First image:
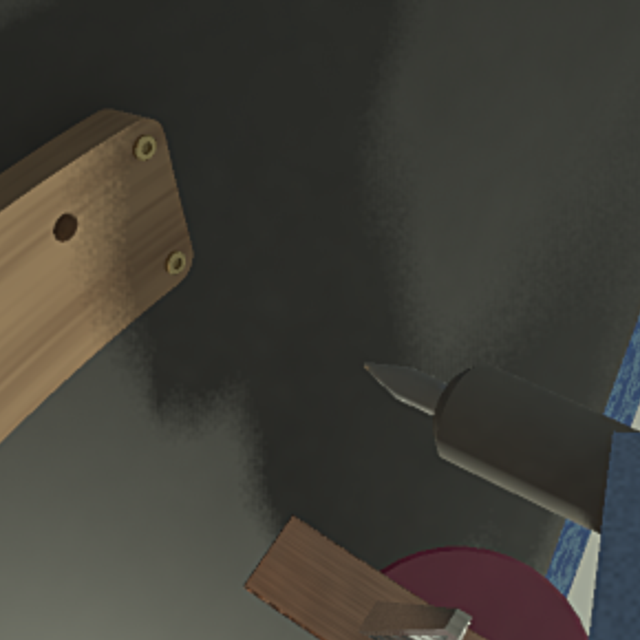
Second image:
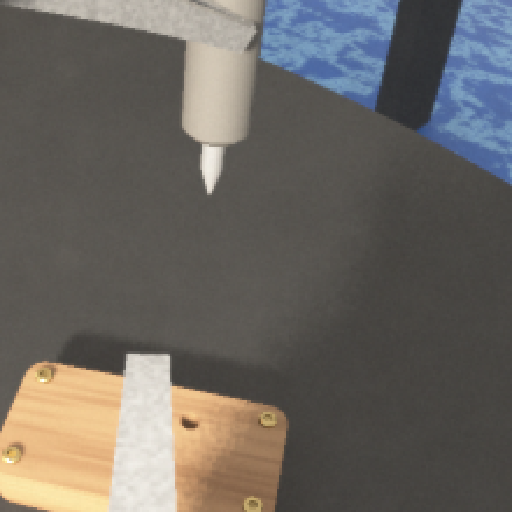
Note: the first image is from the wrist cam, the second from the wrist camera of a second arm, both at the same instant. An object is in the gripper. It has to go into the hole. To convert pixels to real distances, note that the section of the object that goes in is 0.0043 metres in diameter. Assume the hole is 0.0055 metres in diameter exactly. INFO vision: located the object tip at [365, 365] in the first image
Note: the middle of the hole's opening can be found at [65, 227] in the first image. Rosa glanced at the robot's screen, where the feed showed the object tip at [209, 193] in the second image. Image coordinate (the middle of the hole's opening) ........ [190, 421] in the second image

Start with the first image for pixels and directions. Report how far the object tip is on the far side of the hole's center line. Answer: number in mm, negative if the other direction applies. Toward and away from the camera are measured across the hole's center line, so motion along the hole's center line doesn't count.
-1
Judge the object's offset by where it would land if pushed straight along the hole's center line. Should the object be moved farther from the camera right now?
Yes
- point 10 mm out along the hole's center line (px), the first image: [94, 239]
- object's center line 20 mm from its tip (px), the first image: [496, 425]
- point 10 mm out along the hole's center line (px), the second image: [192, 397]
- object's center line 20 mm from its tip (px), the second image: [218, 105]
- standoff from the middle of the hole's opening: 74 mm
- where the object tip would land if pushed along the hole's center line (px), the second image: [186, 418]
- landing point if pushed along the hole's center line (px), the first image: [59, 228]
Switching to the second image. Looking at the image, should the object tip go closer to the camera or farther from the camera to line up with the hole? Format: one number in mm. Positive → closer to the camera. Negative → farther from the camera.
1
